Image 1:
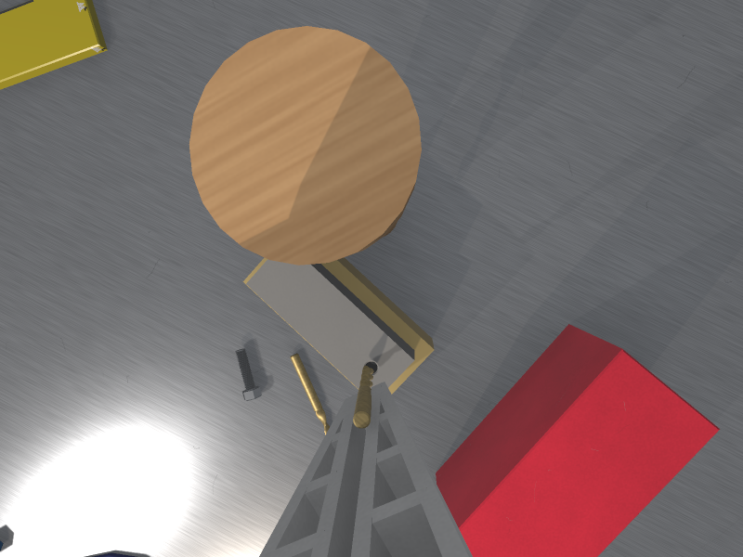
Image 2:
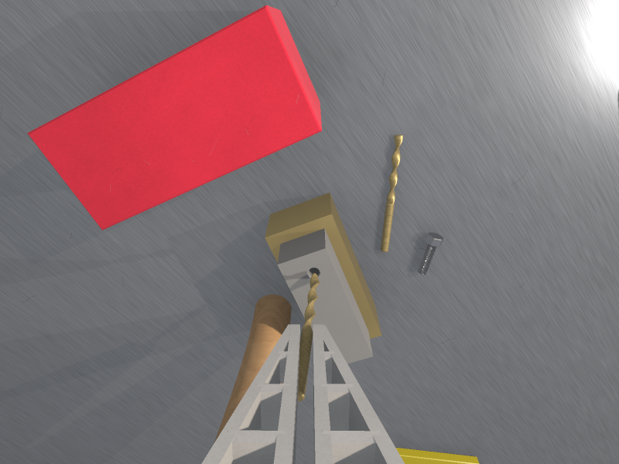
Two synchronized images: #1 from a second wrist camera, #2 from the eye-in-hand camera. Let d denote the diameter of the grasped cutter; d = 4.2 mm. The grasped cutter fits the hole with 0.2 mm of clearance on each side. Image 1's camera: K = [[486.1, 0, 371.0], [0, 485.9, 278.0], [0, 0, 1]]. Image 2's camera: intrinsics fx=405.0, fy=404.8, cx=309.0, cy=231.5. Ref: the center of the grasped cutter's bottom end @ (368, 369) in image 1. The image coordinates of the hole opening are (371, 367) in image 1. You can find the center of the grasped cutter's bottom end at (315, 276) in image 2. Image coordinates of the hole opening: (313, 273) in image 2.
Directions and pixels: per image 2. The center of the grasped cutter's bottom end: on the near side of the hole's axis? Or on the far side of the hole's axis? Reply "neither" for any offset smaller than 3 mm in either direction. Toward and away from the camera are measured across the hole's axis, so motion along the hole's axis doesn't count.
neither
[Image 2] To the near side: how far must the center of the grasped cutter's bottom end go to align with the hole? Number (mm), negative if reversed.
0
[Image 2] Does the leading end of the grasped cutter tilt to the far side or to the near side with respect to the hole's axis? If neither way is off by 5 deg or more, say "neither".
neither
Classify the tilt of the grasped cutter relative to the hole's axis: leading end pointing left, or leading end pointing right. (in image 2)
right
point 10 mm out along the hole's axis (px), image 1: (368, 374)
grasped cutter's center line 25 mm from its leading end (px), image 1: (366, 384)
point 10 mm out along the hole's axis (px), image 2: (313, 286)
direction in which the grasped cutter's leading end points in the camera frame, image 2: [0.10, -0.47, 0.88]
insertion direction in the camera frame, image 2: [0.01, -0.46, 0.89]
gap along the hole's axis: 3 mm
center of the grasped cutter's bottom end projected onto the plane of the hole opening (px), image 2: (315, 273)
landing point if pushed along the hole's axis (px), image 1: (368, 368)
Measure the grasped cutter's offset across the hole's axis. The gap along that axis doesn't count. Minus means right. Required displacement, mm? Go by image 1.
-1 mm
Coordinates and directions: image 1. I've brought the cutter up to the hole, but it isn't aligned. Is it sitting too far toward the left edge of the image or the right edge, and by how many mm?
The left edge, 1 mm
